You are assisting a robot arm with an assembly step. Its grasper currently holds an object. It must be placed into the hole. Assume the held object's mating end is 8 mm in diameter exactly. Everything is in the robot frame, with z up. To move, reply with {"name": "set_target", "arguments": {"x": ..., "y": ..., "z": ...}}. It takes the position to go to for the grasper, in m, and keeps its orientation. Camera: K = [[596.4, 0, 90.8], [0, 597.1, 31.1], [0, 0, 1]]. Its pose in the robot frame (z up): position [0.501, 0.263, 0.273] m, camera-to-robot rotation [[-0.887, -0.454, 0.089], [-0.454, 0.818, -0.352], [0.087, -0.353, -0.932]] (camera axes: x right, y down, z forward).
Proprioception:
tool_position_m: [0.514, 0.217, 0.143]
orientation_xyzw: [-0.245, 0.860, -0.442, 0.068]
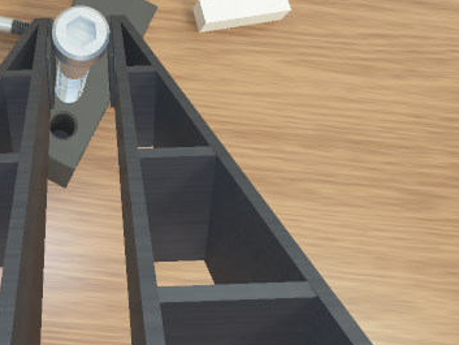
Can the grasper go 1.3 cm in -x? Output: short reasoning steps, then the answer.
Now at [0.514, 0.217, 0.143]
Move by [-0.013, 0.000, 0.000]
x: 0.514 - 0.013 = 0.501
y: 0.217 + 0.000 = 0.217
z: 0.143 + 0.000 = 0.143
Answer: {"name": "set_target", "arguments": {"x": 0.501, "y": 0.217, "z": 0.143}}

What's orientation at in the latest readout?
[-0.245, 0.860, -0.442, 0.068]

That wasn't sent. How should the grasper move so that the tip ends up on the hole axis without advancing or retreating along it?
{"name": "set_target", "arguments": {"x": 0.513, "y": 0.218, "z": 0.143}}
